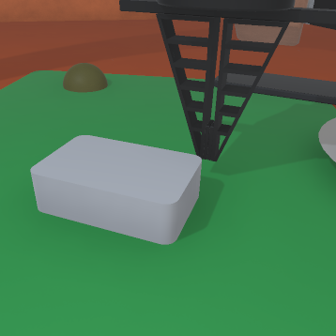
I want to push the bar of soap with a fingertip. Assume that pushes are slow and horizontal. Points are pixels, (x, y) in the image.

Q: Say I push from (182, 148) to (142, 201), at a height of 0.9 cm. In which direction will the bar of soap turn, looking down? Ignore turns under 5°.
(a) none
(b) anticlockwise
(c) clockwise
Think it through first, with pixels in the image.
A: In the image, it goes mostly down.
The center of mass is at (120, 182). Projected to the push's height, it's at (120, 188).
The push's line passes right of the center of mass.
Pushing down, right of the center of mass, turns it clockwise.
Answer: c
